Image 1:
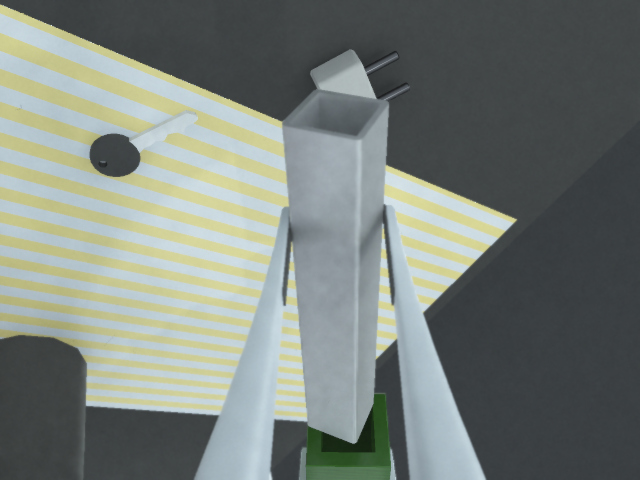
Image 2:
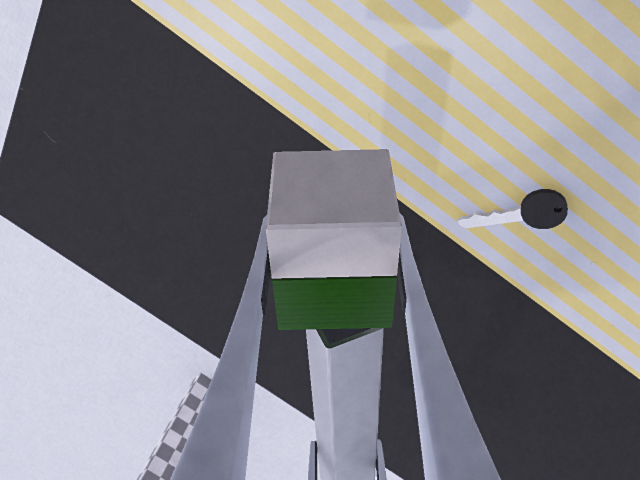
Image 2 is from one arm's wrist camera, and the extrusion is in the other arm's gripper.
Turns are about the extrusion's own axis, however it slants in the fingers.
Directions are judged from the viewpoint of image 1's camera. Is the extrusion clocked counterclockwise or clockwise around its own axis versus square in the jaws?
Clockwise
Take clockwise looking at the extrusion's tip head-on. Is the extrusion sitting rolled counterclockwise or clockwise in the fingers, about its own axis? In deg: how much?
Counterclockwise, 23°
